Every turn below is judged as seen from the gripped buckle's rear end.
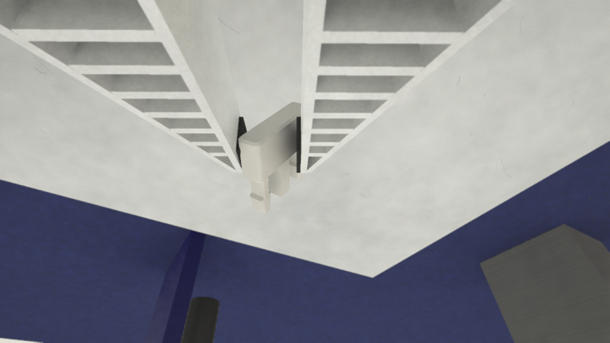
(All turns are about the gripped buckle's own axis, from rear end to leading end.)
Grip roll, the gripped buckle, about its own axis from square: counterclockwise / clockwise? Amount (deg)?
clockwise, 31°
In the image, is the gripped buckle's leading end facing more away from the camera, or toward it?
away
